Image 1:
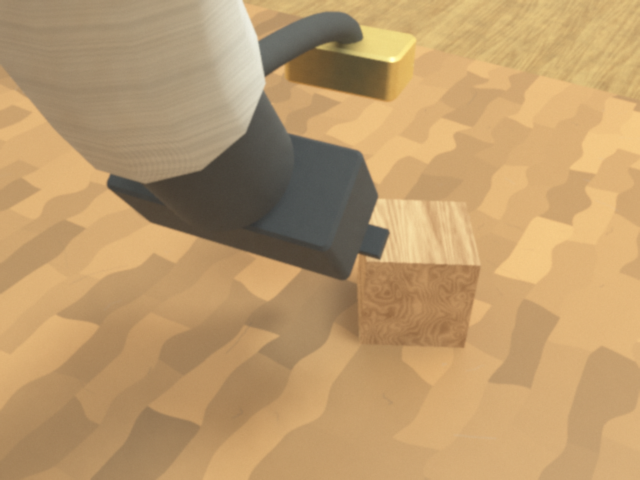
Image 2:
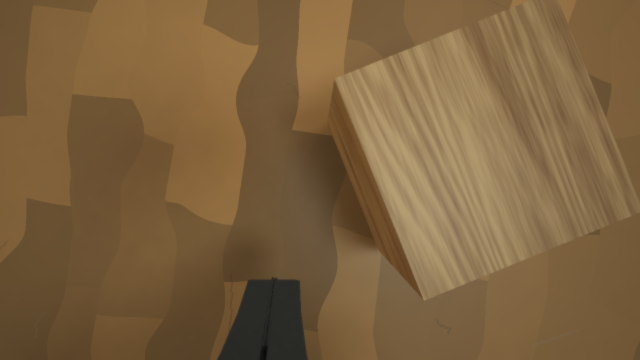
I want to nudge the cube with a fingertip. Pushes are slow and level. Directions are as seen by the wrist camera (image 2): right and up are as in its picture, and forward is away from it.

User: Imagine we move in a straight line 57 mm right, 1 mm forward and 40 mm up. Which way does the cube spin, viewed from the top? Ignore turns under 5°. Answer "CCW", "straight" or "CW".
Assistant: straight

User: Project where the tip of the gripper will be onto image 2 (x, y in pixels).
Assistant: [470, 149]

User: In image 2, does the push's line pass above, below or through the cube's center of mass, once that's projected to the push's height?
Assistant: Through it

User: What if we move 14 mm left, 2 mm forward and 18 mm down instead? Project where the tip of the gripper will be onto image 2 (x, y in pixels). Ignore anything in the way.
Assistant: [229, 347]

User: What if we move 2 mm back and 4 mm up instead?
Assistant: [274, 277]
